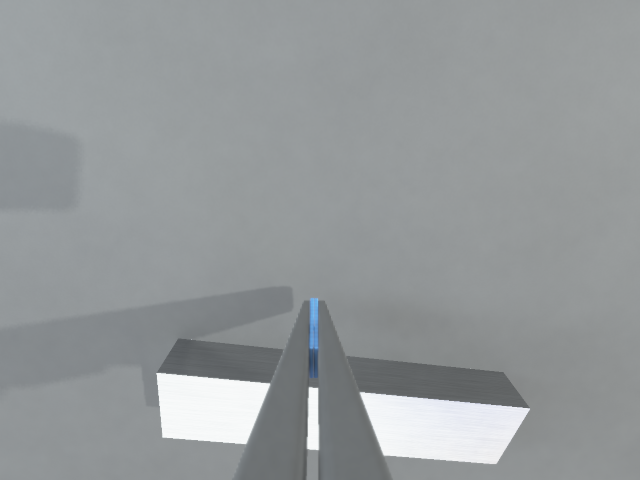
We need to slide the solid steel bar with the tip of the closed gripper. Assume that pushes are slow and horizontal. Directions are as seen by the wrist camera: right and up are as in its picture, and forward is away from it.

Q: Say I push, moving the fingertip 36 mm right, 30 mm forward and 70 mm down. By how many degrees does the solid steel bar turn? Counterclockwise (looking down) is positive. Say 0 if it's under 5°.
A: -18

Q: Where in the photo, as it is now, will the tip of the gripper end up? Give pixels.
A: (382, 429)

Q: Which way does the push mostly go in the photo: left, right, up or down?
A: down

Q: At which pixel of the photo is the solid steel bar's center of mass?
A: (341, 403)

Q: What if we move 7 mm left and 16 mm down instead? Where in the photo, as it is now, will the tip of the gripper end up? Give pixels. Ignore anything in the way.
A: (298, 348)

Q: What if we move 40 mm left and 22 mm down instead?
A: (220, 362)

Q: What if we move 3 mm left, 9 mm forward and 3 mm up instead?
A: (308, 299)
